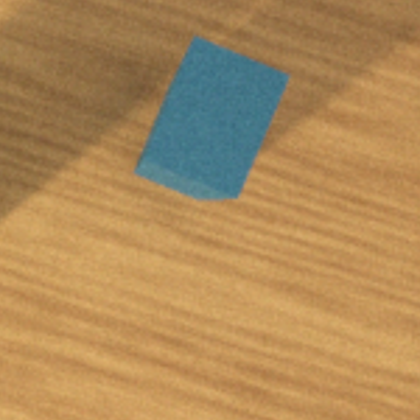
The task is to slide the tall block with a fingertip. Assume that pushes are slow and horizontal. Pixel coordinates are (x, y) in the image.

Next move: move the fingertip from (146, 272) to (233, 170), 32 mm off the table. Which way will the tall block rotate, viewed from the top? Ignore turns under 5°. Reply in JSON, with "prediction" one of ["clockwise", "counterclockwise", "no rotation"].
{"prediction": "counterclockwise"}
